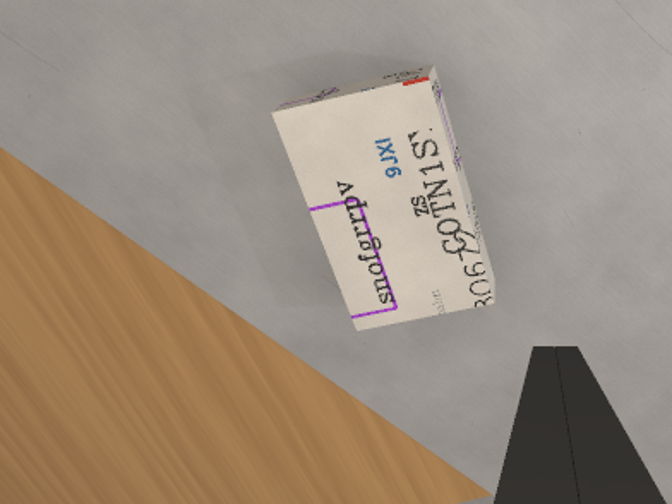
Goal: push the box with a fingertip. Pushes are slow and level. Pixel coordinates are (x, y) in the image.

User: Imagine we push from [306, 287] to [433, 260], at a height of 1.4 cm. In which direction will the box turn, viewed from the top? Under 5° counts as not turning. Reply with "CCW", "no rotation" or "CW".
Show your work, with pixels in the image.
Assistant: In the image, it goes mostly right.
The center of mass is at [393, 203].
The push's line passes below the center of mass.
Pushing right, below the center of mass, turns it counterclockwise.
Answer: CCW
